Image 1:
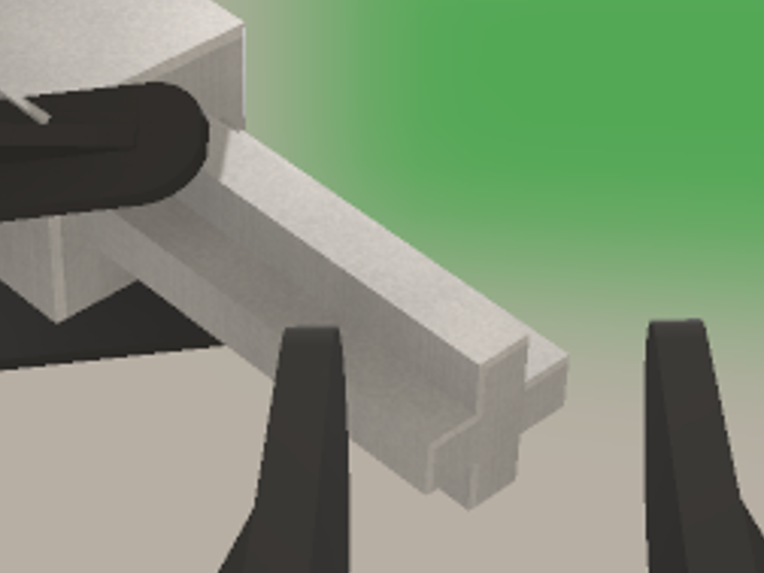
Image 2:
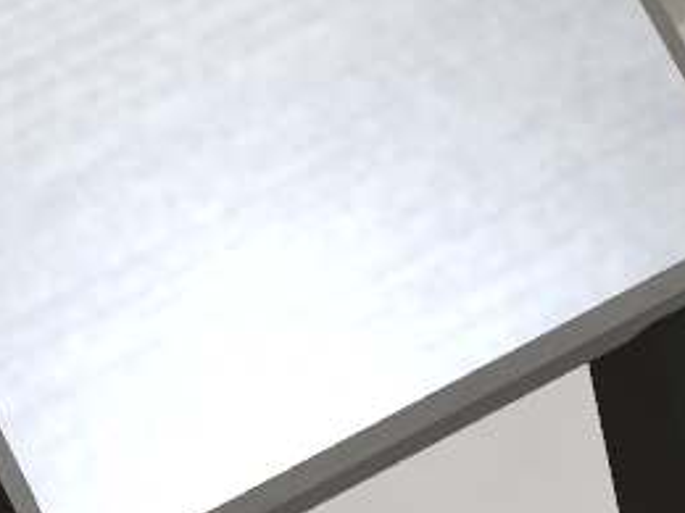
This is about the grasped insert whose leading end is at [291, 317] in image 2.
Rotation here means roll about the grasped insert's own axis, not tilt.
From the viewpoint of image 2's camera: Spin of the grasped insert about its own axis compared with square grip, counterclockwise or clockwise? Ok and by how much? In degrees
26.5° counterclockwise
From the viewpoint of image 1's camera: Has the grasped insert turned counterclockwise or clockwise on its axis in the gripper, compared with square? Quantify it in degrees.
26.5° clockwise
